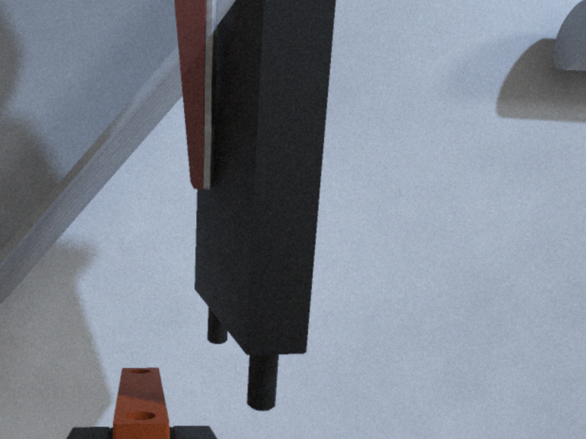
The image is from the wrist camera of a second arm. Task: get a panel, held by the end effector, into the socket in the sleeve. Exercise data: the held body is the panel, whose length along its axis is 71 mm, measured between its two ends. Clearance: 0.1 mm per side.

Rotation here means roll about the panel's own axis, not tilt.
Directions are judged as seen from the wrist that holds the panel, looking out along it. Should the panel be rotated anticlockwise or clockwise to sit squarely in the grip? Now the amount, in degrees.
19° clockwise

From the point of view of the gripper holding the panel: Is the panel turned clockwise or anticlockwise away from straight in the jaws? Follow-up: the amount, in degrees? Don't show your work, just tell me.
19° anticlockwise

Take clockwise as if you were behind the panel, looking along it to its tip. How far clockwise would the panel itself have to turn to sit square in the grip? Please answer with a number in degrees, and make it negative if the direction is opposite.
19

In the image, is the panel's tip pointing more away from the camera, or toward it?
away

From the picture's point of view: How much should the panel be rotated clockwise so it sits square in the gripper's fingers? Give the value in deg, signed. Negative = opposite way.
19
